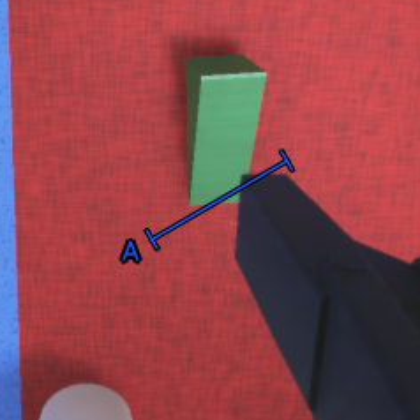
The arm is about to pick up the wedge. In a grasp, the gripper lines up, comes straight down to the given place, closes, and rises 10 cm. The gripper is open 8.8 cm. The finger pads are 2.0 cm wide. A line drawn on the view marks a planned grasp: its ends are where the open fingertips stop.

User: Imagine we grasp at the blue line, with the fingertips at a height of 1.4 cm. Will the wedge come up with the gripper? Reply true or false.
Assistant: false
